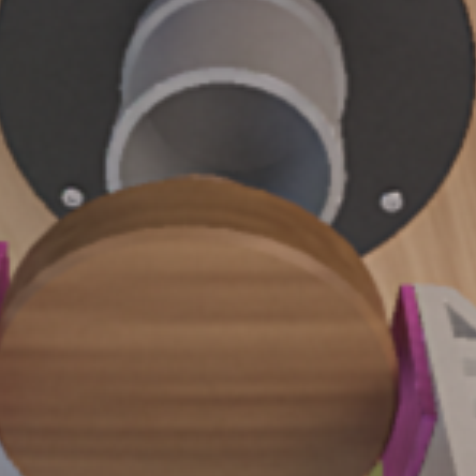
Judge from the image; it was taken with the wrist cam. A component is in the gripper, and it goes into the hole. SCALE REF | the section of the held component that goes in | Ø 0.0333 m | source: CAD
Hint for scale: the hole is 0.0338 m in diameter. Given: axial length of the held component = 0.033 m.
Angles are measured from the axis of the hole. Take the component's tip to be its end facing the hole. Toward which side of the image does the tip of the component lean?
Left
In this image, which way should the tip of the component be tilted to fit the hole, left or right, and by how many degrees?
Right, 2 degrees
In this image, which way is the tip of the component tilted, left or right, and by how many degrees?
Left, 2 degrees
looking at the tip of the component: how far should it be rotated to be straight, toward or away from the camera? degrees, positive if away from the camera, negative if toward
-4°
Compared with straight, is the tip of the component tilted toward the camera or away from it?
The tip is tilted 4° away from the camera.
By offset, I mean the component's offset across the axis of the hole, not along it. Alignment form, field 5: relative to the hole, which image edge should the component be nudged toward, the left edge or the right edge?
Right edge
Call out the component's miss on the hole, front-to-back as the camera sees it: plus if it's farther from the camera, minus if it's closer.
-1.5 mm
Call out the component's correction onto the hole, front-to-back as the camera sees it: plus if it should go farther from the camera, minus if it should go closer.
+1.5 mm
